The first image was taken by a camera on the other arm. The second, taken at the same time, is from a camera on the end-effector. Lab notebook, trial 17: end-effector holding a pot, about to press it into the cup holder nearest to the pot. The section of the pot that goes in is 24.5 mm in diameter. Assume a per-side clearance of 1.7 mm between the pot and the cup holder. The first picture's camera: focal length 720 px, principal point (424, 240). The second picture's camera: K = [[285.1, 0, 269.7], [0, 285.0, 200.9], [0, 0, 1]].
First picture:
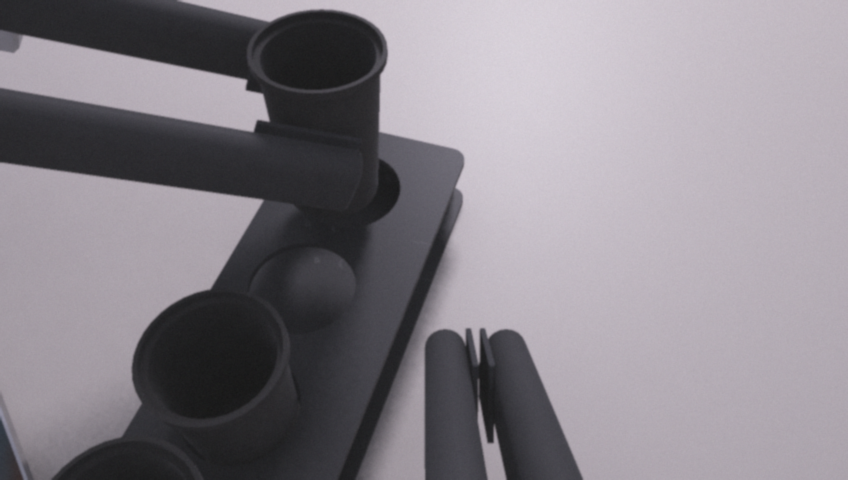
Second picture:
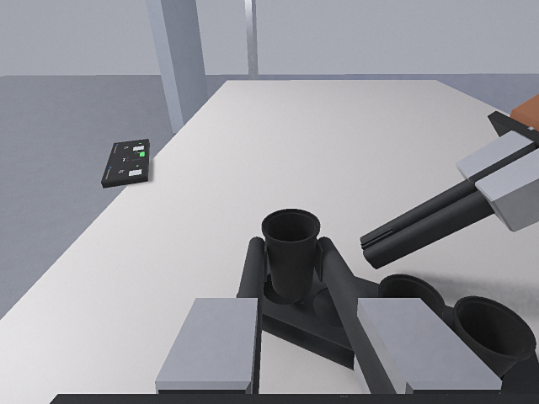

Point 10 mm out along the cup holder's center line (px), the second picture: (283, 275)
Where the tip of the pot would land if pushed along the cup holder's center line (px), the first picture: (336, 204)
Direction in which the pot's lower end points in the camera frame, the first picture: [-0.02, 0.64, 0.77]
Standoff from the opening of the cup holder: 9 mm
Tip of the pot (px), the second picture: (292, 282)
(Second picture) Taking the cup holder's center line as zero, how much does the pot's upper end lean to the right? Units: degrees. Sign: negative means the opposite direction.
-3.0
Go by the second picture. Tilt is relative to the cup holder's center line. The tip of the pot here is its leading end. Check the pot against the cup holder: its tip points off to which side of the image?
Right
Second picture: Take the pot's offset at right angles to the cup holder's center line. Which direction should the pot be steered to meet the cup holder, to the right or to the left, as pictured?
It should be steered to the left.
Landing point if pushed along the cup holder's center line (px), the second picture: (292, 292)
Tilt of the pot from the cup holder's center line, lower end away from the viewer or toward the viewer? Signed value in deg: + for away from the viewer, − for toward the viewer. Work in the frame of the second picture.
-2.7
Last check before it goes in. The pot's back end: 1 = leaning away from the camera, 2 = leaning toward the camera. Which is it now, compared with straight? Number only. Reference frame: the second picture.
1
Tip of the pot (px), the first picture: (332, 184)
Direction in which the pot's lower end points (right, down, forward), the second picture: [0.06, 0.86, 0.51]
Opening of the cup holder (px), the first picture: (351, 189)
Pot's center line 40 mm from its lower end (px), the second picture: (290, 229)
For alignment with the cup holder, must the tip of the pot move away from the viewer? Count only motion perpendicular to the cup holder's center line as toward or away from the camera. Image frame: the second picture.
Yes
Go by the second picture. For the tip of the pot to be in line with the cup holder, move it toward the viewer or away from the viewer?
Away
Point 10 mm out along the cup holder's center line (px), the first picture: (347, 165)
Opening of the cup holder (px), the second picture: (283, 286)
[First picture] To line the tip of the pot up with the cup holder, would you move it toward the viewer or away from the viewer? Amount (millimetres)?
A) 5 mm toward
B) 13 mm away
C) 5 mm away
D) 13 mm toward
C
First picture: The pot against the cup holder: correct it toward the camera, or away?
away
